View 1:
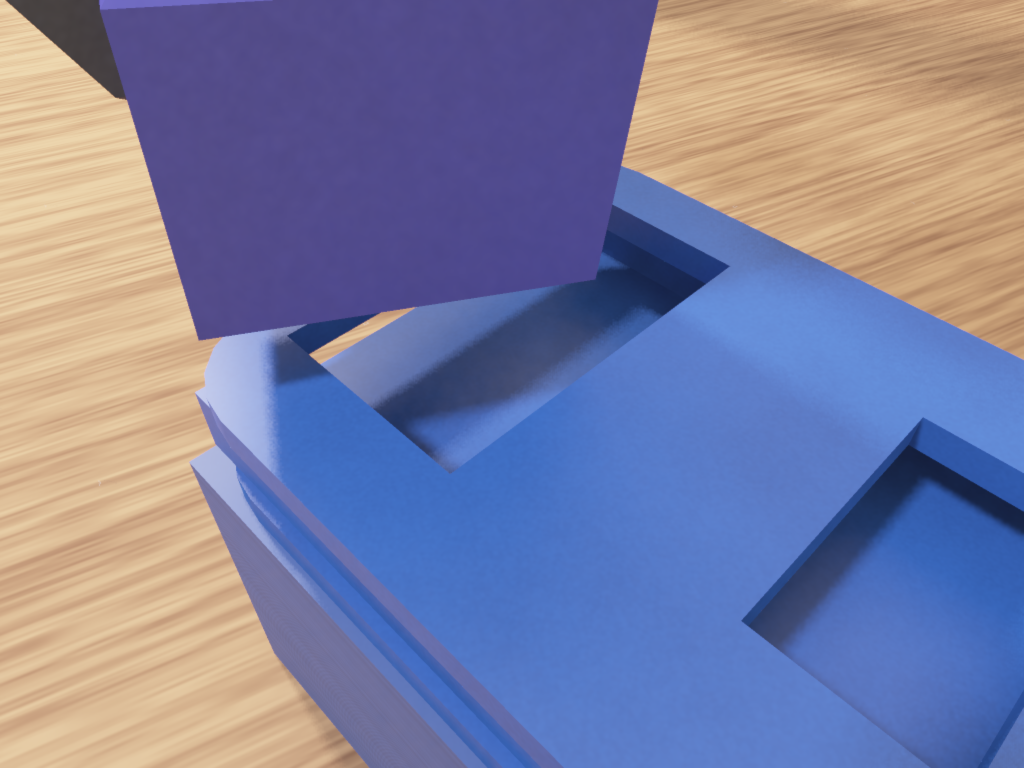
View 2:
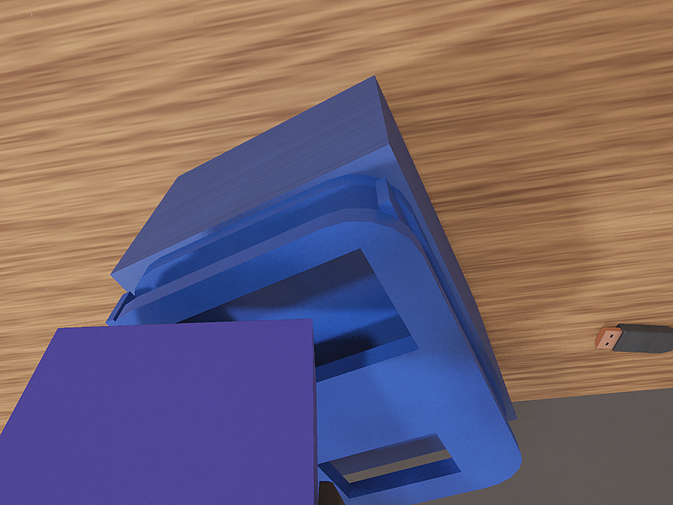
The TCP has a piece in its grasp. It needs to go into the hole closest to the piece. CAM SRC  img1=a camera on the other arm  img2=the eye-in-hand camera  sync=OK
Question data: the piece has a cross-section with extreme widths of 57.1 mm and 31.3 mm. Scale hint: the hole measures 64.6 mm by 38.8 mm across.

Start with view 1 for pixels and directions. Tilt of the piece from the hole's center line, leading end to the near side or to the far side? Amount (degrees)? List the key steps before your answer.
If it were straight, the piece would be seen about 55° from end-on
It's seen about 49° from end-on
Its tail end leans 55 - 49 = 6° to the near side, so its leading end points to the far side
Answer: far side, 6°
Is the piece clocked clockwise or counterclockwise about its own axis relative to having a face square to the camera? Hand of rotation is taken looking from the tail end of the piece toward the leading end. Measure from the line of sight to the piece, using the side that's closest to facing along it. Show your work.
Across its leading end, its midline runs from [196, 265] to [556, 218]
Square to the camera, that would run from [197, 242] to [564, 238]
So it's rolled about 11° counterclockwise
Answer: counterclockwise
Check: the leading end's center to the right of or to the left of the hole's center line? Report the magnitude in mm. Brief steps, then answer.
Leading end at [386, 240], hole at [518, 299]
Gap along the axis ≈ 12.3 mm
Pushed straight in, it lands at [394, 302]
Its miss has a component of 123.7 px left
Scale that way ≈ 6.08 px/mm
Offset = 123.7 / 6.08 = 20.3 mm
Answer: left, 20.3 mm
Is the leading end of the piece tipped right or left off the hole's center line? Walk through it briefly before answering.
Leading end at [386, 240]
30 mm back along its center line: [380, 57]
If it were straight, that would be at [361, 47]
The difference has a component of 19.6 px right
At about 7.94 px/mm, that's 19.6 / 7.94 = 2.5 mm
Its tail end leans asin(2.5 / 30) = 5° that way, so its leading end points left
Answer: left
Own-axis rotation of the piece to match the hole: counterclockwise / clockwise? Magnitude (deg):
counterclockwise, 27°
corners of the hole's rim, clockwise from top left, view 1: [286, 335], [565, 179], [730, 266], [450, 474]
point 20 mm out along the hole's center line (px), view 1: [519, 194]
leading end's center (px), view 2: [200, 361]
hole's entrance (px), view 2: [285, 341]
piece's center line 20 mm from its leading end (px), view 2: [183, 439]
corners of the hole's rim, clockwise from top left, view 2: [149, 333], [360, 248], [419, 349], [230, 410]
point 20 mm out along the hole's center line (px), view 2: [276, 402]
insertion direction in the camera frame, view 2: [0.01, -0.57, 0.82]
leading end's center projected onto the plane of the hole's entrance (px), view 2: [212, 326]
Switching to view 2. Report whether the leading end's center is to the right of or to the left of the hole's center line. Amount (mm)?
left, 20.4 mm
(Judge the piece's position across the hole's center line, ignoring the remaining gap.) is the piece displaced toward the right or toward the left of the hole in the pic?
toward the left
